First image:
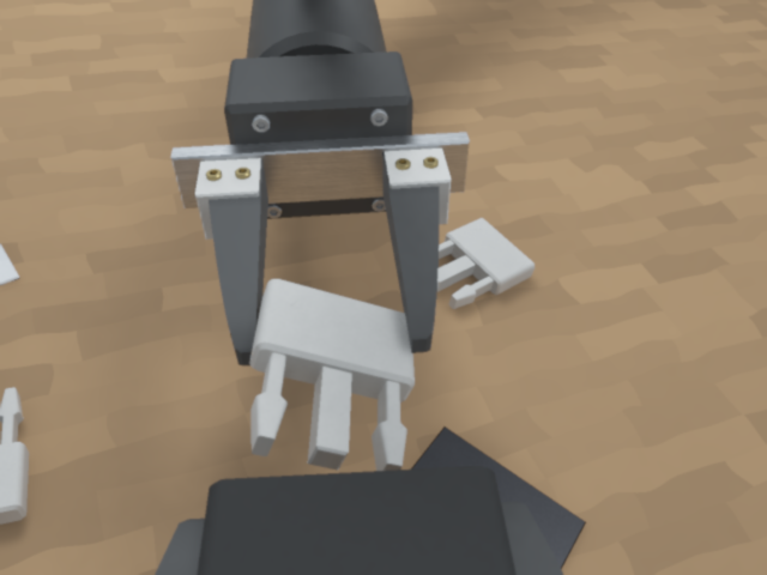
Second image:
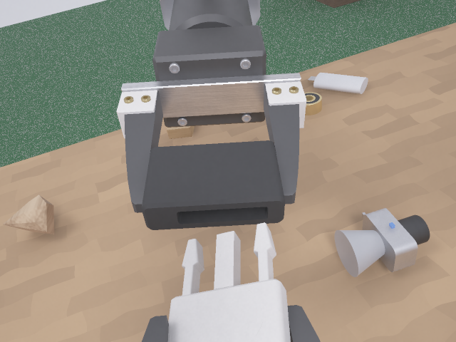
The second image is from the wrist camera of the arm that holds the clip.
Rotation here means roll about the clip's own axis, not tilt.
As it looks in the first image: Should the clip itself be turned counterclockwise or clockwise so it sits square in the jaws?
counterclockwise
